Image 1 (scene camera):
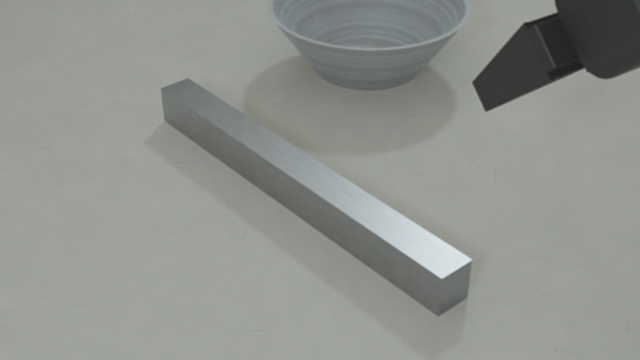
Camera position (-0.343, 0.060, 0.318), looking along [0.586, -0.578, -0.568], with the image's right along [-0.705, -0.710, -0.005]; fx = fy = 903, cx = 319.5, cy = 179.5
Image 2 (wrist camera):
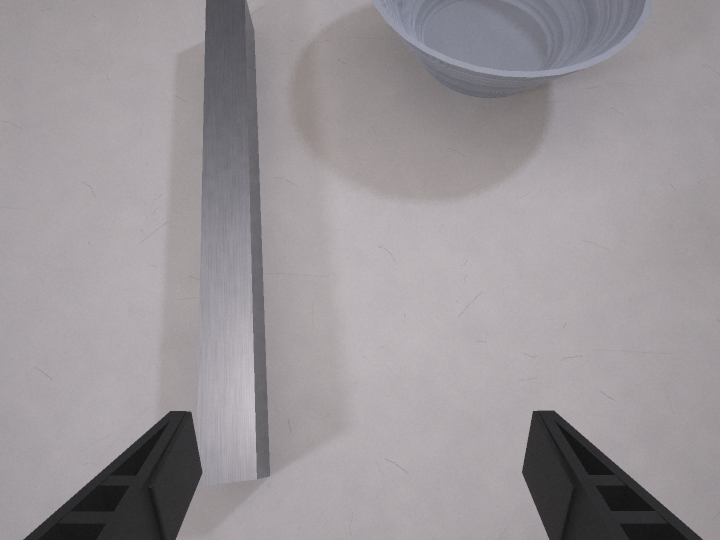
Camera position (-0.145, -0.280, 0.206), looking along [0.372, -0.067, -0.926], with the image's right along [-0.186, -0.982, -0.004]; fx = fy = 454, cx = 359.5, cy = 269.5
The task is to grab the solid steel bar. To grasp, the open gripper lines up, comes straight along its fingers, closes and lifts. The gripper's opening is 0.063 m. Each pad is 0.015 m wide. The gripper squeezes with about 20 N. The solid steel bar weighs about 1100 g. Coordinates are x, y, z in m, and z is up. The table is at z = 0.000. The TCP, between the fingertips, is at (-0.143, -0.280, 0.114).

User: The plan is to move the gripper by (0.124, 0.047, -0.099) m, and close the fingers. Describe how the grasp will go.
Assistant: It's held firmly, and lifts cleanly.
